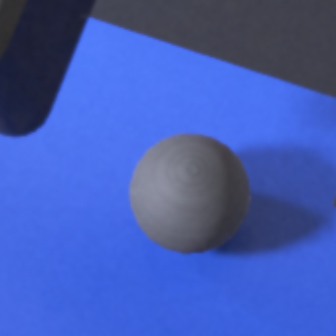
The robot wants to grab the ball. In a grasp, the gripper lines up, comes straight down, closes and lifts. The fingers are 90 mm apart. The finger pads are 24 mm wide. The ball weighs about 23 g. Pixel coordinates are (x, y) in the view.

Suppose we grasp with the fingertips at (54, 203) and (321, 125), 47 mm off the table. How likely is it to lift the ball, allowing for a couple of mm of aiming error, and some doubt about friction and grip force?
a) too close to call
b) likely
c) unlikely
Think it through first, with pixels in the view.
Way in: clear.
Between the pads: nothing. They close 5 mm short of it.
Answer: c
